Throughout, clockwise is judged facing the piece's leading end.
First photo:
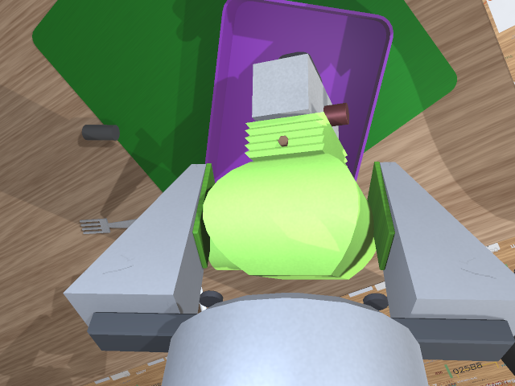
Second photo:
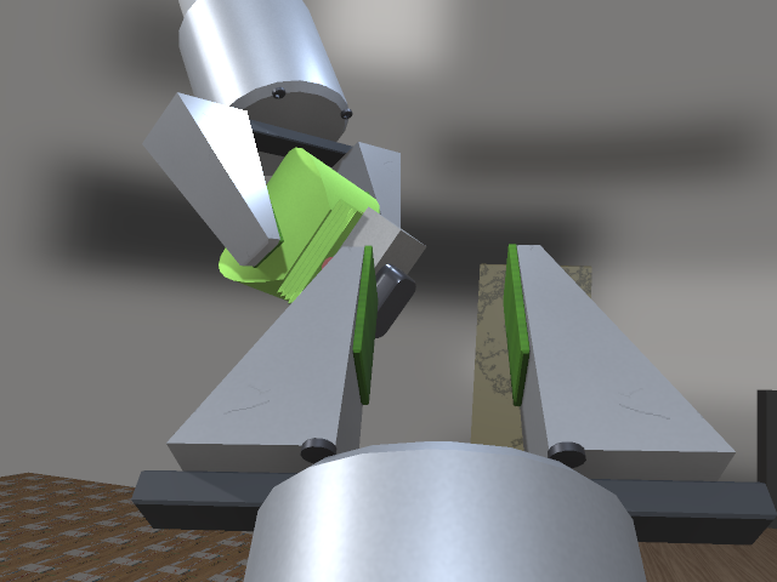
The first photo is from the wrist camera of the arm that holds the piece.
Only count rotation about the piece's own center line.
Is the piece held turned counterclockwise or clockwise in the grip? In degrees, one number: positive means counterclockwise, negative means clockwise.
-17
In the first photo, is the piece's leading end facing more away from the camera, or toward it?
Away
